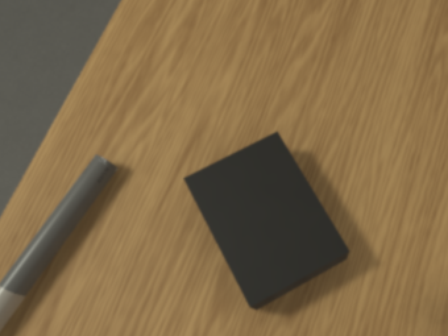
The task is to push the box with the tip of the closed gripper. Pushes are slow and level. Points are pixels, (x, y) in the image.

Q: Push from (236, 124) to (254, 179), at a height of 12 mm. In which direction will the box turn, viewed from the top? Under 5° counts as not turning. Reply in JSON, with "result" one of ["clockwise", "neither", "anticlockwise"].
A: {"result": "neither"}
